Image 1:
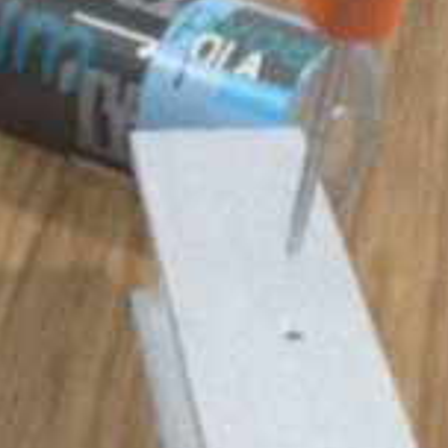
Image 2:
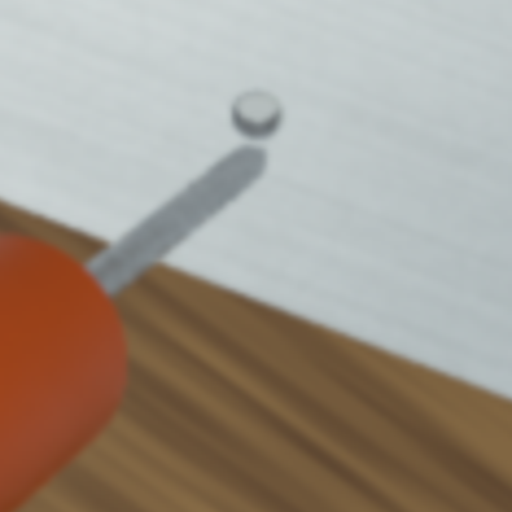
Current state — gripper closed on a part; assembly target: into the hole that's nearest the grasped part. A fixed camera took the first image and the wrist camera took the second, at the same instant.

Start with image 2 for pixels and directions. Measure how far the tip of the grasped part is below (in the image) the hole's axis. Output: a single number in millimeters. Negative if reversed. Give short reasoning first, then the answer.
Tip at [263, 150], hole at [257, 115]
Gap along the axis ≈ 10.3 mm
Pushed straight in, it lands at [264, 102]
Its miss has a component of 13.6 px toward the top of the picture
Scale that way ≈ 16.96 px/mm
Offset = 13.6 / 16.96 = 0.8 mm
Final answer: -0.8
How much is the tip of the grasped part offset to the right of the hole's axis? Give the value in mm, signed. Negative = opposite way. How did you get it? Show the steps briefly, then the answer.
Tip at [263, 150], hole at [257, 115]
Gap along the axis ≈ 10.3 mm
Pushed straight in, it lands at [264, 102]
Its miss has a component of 7.3 px right
Scale that way ≈ 17.82 px/mm
Offset = 7.3 / 17.82 = 0.4 mm
Final answer: 0.4
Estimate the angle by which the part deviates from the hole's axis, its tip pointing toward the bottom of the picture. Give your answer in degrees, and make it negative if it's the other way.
1
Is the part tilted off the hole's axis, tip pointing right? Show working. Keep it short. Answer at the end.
Tip at [263, 150]
30 mm back along its center line: [82, 294]
If it were straight, that would be at [260, 321]
The difference has a component of 179.3 px left
At about 21.54 px/mm, that's 179.3 / 21.54 = 8.3 mm
Its tail end leans asin(8.3 / 30) = 16° that way, so its tip points right
Final answer: yes
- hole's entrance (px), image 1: [293, 334]
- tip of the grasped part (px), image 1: [289, 262]
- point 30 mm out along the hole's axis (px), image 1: [303, 116]
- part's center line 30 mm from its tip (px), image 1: [332, 75]
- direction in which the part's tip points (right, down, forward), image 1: [-0.24, 0.59, 0.77]
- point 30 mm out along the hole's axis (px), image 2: [252, 271]
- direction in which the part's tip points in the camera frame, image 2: [0.44, -0.20, 0.87]
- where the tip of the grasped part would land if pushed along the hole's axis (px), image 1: [286, 333]
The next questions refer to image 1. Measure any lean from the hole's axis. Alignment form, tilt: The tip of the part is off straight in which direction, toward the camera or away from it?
The tip is off straight by 14° away from the camera.
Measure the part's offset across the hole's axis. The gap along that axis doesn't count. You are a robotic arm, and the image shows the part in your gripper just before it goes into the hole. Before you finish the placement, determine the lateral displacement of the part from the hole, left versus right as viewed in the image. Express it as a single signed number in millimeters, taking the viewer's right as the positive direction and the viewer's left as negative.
-0.9 mm
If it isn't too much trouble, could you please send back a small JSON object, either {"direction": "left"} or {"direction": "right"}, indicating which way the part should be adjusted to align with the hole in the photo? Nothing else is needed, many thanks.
{"direction": "right"}
